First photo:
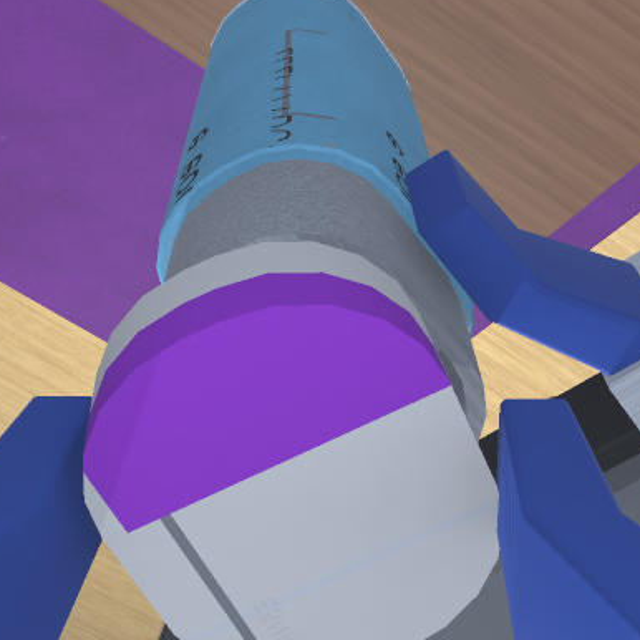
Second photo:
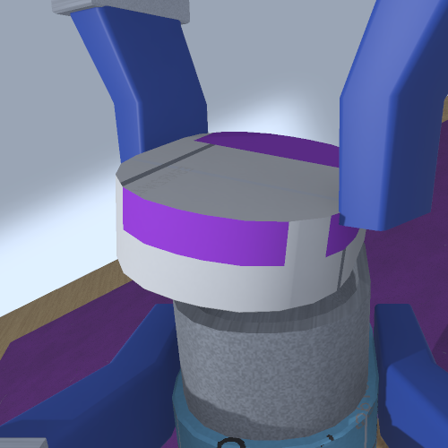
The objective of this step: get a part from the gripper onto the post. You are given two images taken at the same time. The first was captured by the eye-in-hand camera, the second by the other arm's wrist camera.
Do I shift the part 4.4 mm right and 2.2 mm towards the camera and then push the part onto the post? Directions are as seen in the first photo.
No. Tilt the part's rear end 6.3 deg left and 3.8 deg away from the camera, pivoting on its leading end. Twist it 12.7 deg counterclockwise, as seen from its rear end. Then make that move, and guide it straight on.

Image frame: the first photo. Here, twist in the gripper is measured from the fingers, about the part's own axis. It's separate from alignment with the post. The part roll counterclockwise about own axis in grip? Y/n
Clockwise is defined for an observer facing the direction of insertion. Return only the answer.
yes
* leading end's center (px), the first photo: [293, 428]
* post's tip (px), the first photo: [324, 387]
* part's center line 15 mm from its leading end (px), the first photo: [306, 505]
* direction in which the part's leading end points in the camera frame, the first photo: [-0.18, -0.37, 0.91]
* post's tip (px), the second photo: [278, 261]
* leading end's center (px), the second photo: [255, 235]
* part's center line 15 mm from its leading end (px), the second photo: [261, 169]
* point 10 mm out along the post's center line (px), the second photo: [276, 219]
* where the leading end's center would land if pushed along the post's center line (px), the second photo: [256, 260]
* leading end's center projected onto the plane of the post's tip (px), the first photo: [294, 400]

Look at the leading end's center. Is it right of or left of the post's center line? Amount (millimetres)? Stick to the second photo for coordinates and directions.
left, 4.7 mm

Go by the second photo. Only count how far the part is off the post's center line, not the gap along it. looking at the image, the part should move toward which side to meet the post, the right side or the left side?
the right side
